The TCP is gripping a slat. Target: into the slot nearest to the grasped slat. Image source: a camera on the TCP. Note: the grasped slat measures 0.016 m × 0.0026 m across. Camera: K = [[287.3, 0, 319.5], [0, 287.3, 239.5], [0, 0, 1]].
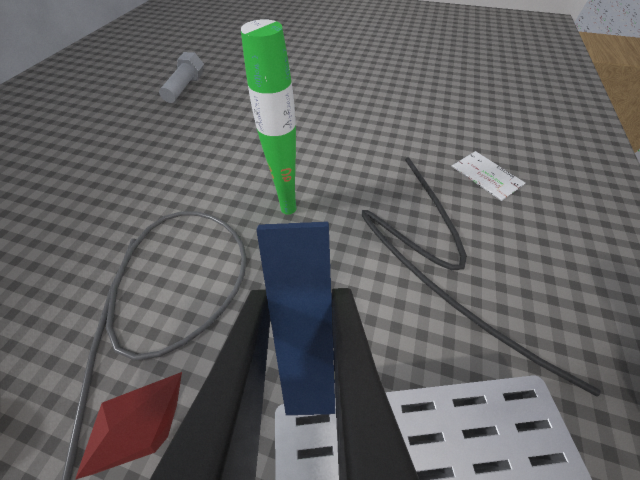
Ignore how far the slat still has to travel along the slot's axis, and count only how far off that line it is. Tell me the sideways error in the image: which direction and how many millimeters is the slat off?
Right, 0.9 mm
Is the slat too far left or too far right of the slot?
right
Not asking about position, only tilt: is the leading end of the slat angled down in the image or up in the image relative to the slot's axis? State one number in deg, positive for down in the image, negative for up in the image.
29
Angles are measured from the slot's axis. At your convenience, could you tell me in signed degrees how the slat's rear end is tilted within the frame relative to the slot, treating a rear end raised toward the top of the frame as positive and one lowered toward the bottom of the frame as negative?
+29°
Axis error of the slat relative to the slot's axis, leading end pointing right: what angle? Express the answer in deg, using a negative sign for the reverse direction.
2
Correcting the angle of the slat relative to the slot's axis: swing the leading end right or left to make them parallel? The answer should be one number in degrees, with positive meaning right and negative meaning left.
-2
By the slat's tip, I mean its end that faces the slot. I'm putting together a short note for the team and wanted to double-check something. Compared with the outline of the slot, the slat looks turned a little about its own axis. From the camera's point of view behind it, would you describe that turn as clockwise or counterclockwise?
Clockwise
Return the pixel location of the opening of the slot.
(312, 419)
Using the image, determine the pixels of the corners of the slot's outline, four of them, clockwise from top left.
(295, 417), (329, 413), (330, 421), (296, 425)
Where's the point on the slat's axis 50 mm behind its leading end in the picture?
(298, 284)
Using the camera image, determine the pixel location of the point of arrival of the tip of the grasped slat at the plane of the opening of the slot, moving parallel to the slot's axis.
(314, 419)
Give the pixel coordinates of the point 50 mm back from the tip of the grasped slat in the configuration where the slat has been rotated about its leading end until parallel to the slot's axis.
(301, 392)
